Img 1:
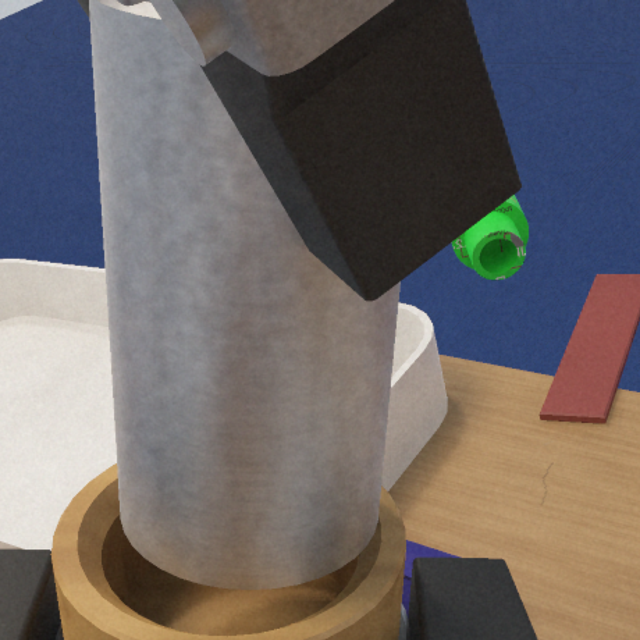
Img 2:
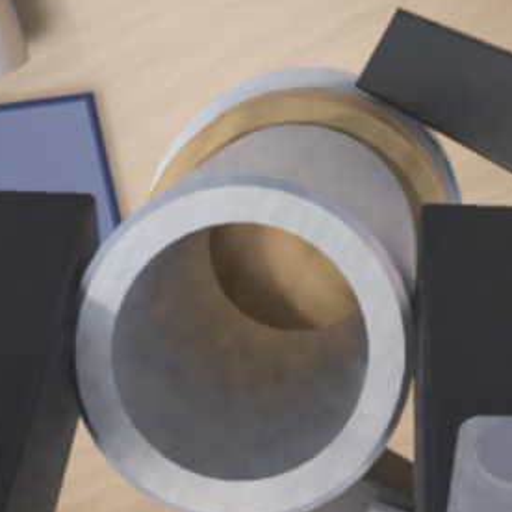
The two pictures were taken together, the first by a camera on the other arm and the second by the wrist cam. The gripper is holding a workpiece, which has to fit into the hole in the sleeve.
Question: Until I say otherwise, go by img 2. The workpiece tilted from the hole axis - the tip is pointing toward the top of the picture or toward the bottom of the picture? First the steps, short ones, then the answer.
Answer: Tip at (296,243)
30 mm back along its center line: (264,304)
If it were straight, that would be at (269,319)
The difference has a component of 14.9 px toward the top of the picture
At about 12.69 px/mm, that's 14.9 / 12.69 = 1.2 mm
Its tail end leans asin(1.2 / 30) = 2° that way, so its tip points toward the bottom of the picture
Answer: Down

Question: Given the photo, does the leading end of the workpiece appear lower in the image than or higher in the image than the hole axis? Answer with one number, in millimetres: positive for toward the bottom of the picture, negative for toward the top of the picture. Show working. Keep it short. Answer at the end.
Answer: Tip at (296,243), hole at (296,259)
Gap along the axis ≈ 2.0 mm
Pushed straight in, it lands at (297,239)
Its miss has a component of 19.6 px toward the top of the picture
Scale that way ≈ 9.85 px/mm
Offset = 19.6 / 9.85 = 2.0 mm
Answer: -2.0

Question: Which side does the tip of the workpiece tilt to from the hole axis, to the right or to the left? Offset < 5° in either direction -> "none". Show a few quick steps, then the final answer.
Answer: Tip at (296,243)
30 mm back along its center line: (264,304)
If it were straight, that would be at (269,319)
The difference has a component of 5.6 px to the left
At about 12.74 px/mm, that's 5.6 / 12.74 = 0.4 mm
Its tail end leans asin(0.4 / 30) = 1° that way, so its tip points to the right
Answer: none
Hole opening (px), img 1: (231,528)
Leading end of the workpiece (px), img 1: (250,505)
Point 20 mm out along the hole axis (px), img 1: (225,338)
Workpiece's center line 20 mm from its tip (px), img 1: (254,310)
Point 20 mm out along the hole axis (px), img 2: (281,307)
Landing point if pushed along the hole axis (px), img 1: (251,522)

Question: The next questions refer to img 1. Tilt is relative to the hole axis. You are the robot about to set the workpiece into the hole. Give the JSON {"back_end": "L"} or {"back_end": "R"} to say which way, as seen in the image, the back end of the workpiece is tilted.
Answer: {"back_end": "R"}

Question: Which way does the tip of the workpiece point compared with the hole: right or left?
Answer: Left
